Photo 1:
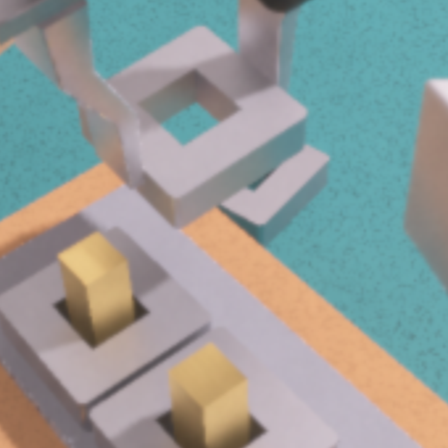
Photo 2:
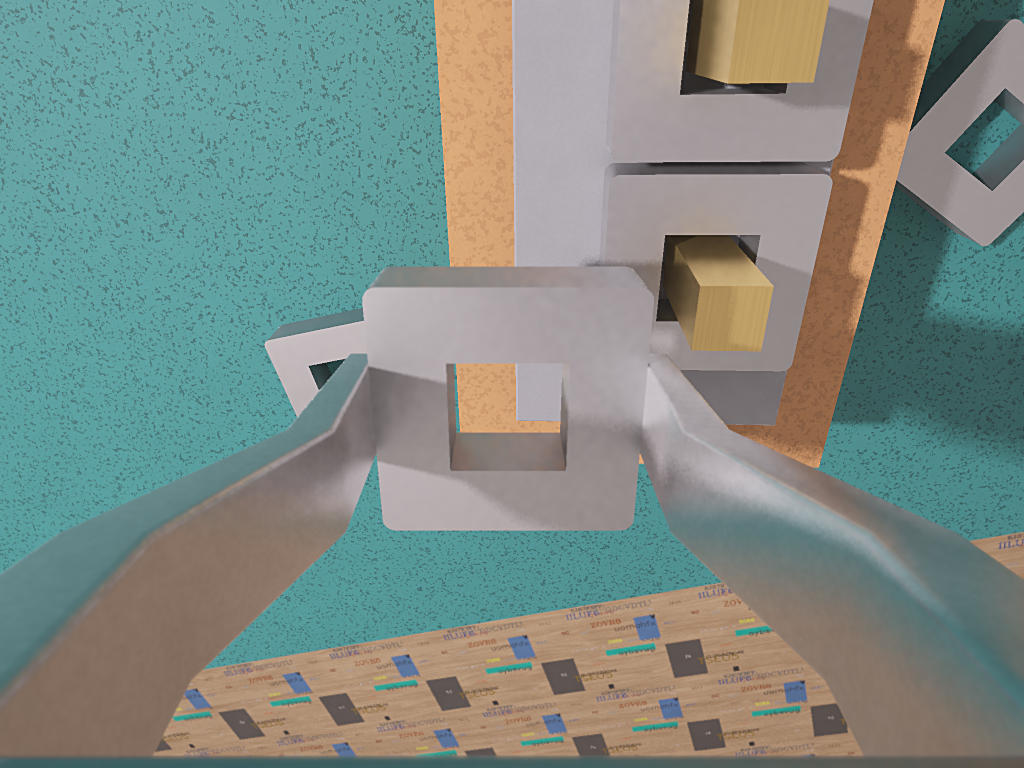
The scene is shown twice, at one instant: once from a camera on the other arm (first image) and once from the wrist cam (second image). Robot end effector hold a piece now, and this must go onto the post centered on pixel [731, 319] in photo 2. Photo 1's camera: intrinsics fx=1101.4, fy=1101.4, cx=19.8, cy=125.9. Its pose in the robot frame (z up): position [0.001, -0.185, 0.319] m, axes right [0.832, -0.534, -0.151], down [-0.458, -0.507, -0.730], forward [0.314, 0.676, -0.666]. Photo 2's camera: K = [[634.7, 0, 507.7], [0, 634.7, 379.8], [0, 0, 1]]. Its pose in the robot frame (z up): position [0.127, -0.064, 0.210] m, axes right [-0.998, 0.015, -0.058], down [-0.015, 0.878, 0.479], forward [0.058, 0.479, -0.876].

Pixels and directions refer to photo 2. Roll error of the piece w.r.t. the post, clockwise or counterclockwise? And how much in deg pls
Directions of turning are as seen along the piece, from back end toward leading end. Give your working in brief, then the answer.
Across its leading end, its midline runs from [388, 385] to [628, 385]
Matched to the post, that would run from [388, 386] to [628, 383]
So it's rolled about 1° clockwise
Answer: Clockwise, 1°
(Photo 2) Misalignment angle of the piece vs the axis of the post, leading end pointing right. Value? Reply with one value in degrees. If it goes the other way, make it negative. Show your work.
Leading end at [508, 385]
10 mm back along its center line: [508, 408]
If it were straight, that would be at [504, 413]
The difference has a component of 4.7 px right
At about 5.74 px/mm, that's 4.7 / 5.74 = 0.8 mm
Its back end leans asin(0.8 / 10) = 5° that way, so its leading end points left
Answer: -5
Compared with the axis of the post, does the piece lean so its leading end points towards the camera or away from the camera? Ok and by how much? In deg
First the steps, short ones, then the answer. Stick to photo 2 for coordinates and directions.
If it were straight, the piece would be seen about 29° from end-on
It's seen about 24° from end-on
Its back end leans 29 - 24 = 5° towards the camera, so its leading end points away from the camera
Answer: Away, 5°
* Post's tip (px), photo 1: [92, 257]
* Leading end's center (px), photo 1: [190, 139]
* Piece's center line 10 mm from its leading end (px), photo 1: [189, 116]
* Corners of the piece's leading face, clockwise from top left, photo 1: [79, 132], [202, 58], [308, 147], [177, 232]
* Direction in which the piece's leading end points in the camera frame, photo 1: [0.15, 0.65, 0.74]
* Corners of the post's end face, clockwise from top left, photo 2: [700, 285], [773, 286], [761, 351], [691, 350]
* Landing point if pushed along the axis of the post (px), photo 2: [511, 360]
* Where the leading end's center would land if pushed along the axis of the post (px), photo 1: [192, 165]
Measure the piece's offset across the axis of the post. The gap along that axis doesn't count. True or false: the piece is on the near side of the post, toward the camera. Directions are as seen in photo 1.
False
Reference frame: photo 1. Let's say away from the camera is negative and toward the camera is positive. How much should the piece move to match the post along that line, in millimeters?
+30.4 mm
